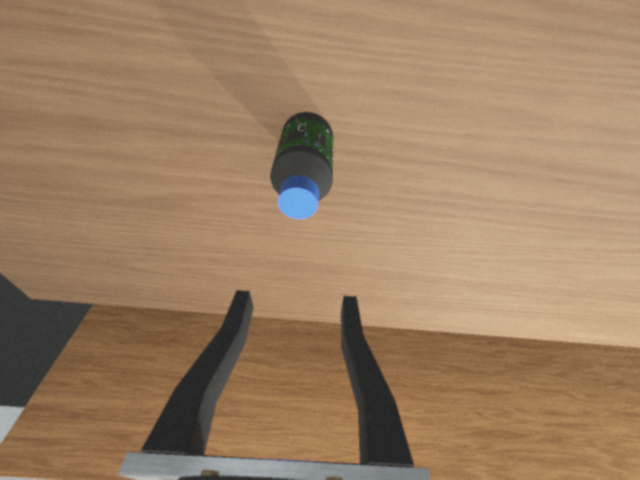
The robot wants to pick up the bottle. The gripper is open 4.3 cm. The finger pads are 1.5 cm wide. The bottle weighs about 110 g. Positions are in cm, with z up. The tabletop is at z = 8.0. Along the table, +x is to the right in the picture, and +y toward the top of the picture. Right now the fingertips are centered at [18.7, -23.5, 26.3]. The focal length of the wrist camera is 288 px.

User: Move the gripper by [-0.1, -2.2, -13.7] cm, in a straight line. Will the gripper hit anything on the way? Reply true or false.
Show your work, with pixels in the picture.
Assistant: Path of the gripper's tip: [296, 301] to [312, 177]
Height above the table: 18.3 cm to 4.6 cm
After 8.6 cm, a finger hits the bottle at [278, 203].
Answer: true
